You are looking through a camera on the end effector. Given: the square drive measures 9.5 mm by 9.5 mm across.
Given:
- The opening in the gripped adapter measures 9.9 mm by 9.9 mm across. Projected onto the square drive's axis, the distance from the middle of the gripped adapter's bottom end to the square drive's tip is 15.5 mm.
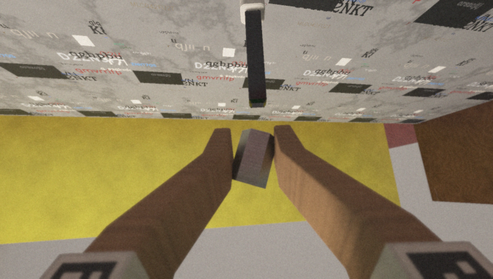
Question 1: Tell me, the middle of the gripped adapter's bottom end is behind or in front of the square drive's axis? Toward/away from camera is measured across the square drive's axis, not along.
behind
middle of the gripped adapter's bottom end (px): [260, 134]
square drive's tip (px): [257, 105]
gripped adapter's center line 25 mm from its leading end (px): [247, 179]
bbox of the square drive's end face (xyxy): [250, 102, 265, 108]
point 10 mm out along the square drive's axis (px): [258, 122]
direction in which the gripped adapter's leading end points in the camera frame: [0.27, -0.94, 0.21]
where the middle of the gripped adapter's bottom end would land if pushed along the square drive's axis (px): [258, 108]
